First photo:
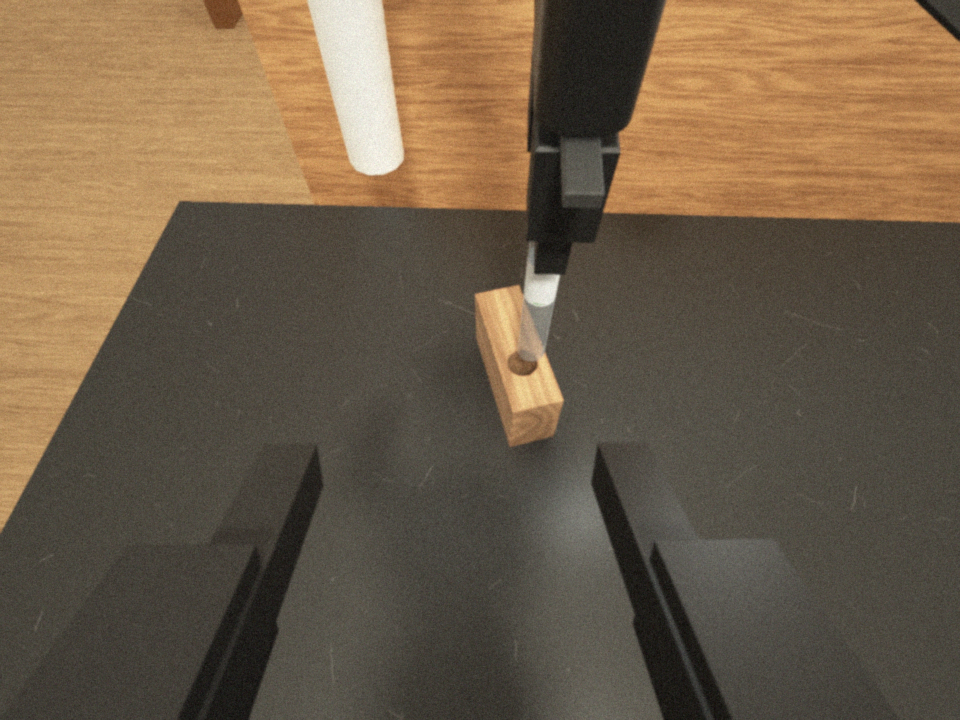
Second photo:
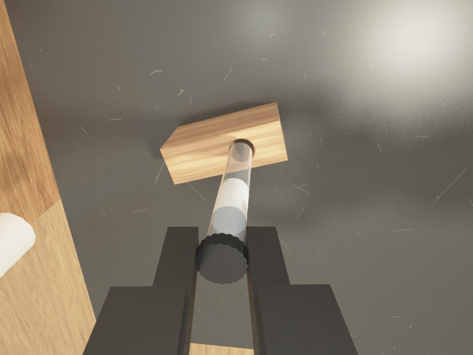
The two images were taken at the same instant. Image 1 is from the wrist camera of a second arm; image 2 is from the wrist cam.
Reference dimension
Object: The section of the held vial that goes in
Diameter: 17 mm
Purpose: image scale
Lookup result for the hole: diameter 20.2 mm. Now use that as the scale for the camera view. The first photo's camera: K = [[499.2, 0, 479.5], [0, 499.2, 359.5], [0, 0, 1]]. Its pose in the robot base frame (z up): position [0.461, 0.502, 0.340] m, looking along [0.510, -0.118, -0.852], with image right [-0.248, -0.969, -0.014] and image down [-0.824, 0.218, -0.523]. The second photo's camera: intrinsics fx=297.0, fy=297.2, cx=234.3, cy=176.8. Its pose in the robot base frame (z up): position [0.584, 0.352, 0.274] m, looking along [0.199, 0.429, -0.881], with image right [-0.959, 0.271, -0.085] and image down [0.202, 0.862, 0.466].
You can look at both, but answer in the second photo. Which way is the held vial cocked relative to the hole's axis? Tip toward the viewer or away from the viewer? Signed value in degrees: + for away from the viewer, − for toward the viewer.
0.5
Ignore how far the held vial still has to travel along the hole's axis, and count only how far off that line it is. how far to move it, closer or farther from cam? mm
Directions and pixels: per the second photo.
farther, 4 mm
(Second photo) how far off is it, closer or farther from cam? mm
closer, 4 mm
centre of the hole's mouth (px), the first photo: [522, 362]
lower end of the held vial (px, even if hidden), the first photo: [530, 350]
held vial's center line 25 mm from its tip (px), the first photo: [534, 328]
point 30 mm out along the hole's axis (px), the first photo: [525, 336]
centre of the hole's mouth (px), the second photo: [241, 151]
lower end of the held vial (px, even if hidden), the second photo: [240, 152]
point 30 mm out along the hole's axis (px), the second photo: [238, 167]
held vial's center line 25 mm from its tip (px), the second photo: [238, 167]
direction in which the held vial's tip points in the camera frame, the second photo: [0.09, -0.46, 0.89]
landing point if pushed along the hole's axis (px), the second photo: [241, 145]
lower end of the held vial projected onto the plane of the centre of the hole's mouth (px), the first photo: [529, 362]
